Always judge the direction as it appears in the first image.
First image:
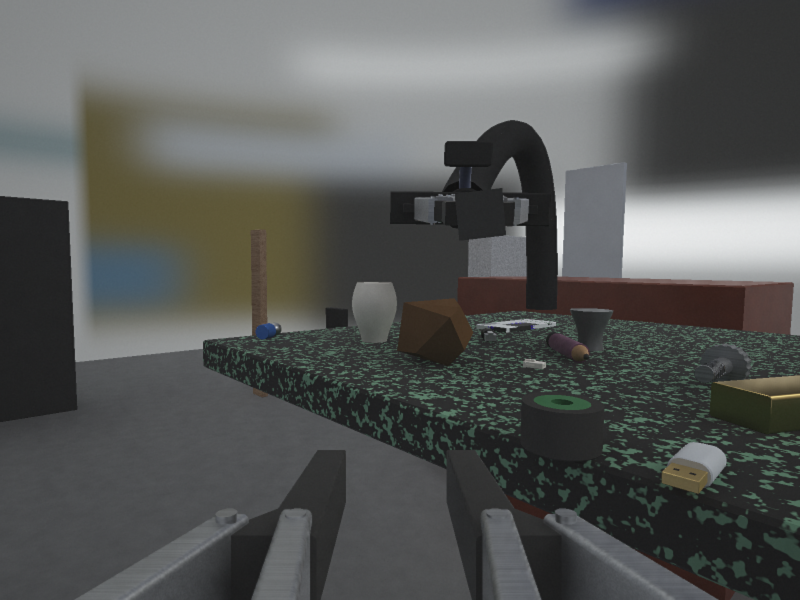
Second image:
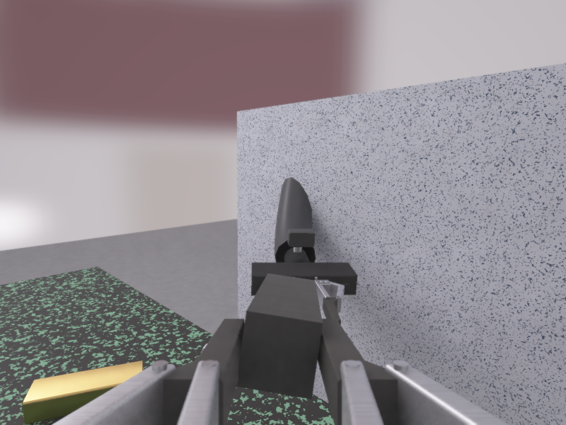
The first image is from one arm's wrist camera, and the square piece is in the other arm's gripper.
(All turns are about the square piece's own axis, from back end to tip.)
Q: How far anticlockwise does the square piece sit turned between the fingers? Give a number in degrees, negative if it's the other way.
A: 8
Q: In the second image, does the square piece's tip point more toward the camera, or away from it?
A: Away
